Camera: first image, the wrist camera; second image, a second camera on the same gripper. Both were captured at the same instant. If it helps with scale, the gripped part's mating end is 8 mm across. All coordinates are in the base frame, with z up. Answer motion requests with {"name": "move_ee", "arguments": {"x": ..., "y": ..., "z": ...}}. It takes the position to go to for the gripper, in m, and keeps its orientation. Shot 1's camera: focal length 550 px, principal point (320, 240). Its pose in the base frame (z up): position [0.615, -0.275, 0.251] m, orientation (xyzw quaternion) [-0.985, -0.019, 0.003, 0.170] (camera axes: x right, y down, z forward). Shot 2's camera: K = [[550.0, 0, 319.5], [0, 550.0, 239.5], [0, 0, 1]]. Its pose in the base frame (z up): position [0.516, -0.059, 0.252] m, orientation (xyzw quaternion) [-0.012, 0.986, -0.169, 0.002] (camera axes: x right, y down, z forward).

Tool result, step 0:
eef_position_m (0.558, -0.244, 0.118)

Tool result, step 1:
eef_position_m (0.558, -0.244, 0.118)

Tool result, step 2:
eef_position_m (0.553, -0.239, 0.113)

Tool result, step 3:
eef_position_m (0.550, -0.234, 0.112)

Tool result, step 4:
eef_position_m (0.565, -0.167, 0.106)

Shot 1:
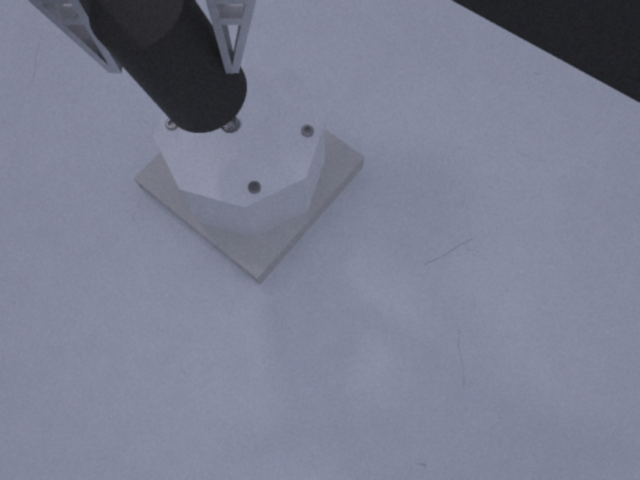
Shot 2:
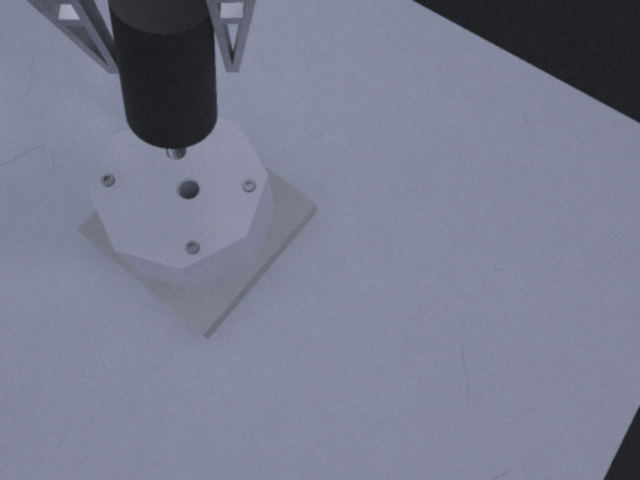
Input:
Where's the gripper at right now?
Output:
(0.565, -0.167, 0.106)
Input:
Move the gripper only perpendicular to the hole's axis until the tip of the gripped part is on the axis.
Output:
{"name": "move_ee", "arguments": {"x": 0.563, "y": -0.158, "z": 0.106}}
